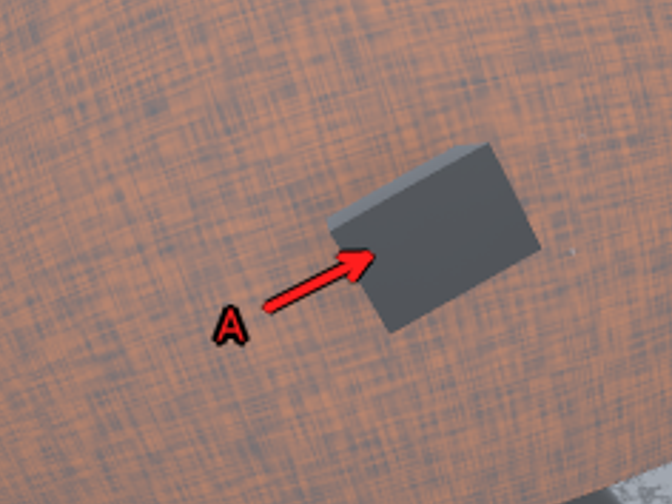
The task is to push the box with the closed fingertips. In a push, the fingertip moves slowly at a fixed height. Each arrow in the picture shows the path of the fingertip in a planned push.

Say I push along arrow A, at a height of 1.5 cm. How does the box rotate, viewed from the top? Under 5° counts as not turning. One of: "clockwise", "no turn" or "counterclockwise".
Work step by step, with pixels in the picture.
The push goes from (268, 307) to (367, 256).
In the picture, it goes mostly right.
The center of mass is at (426, 231). Projected to the push's height, it's at (421, 228).
The push's line passes through the center of mass.
Pushing right, through the center of mass, slides it with almost no turn.
Answer: no turn
